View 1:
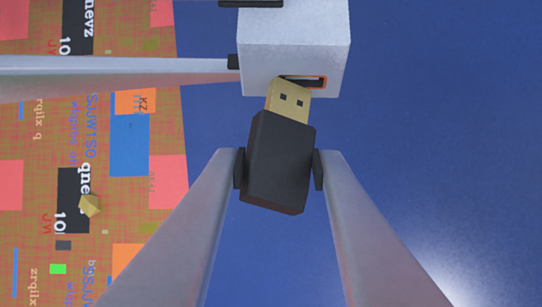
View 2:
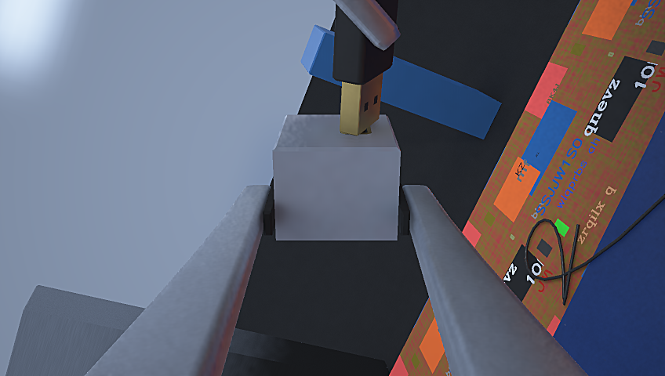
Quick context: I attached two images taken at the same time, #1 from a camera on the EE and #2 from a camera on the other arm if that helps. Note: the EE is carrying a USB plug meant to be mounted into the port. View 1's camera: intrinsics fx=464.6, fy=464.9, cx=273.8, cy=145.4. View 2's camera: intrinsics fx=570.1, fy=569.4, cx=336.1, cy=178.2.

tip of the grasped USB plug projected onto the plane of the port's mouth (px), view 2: [359, 129]
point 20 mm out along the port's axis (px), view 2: [356, 35]
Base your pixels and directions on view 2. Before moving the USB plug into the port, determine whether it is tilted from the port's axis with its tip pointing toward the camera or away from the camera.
away
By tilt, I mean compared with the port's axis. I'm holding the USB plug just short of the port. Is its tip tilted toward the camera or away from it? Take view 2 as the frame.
Away from the camera.
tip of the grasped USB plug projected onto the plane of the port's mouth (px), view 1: [290, 83]
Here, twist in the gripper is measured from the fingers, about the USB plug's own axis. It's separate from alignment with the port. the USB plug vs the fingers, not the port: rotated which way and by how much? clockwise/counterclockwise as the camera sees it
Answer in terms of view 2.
clockwise, 26°
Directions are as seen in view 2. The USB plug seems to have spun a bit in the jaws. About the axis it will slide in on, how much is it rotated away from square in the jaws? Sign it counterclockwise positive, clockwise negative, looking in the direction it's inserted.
-26°
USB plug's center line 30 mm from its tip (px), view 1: [275, 183]
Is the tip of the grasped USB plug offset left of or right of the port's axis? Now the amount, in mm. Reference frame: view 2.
right, 1 mm
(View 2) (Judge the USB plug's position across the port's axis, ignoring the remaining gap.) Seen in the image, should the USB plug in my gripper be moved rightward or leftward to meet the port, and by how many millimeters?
Leftward, 1 mm
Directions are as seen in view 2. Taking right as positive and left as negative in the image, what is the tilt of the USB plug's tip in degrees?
-3°
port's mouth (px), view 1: [301, 82]
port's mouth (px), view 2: [355, 125]
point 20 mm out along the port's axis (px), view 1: [302, 143]
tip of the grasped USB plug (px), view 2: [359, 125]
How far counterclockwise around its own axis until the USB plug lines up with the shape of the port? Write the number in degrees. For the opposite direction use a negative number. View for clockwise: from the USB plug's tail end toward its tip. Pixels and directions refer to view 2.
26
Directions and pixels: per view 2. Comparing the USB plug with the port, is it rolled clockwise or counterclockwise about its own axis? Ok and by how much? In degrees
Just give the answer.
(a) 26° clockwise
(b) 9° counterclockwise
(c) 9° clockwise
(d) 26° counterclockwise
a
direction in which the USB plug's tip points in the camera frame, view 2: [-0.05, 0.89, 0.46]
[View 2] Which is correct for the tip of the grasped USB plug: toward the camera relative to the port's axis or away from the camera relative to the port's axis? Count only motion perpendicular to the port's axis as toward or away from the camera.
toward
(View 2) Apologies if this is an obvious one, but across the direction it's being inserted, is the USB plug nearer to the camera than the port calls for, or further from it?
nearer
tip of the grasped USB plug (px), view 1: [290, 86]
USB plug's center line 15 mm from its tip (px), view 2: [364, 59]
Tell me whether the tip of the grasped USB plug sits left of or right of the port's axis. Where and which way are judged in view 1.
left
